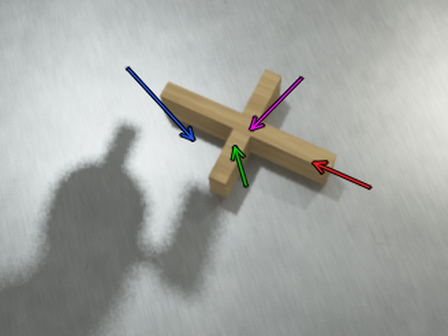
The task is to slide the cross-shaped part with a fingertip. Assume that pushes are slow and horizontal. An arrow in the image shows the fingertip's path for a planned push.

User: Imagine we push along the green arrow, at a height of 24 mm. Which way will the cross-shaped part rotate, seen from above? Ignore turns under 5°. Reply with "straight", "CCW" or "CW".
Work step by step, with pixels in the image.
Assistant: The push goes from [246, 185] to [234, 147].
In the image, it goes mostly up.
The center of mass is at [246, 132].
The push's line passes left of the center of mass.
Pushing up, left of the center of mass, turns it clockwise.
Answer: CW
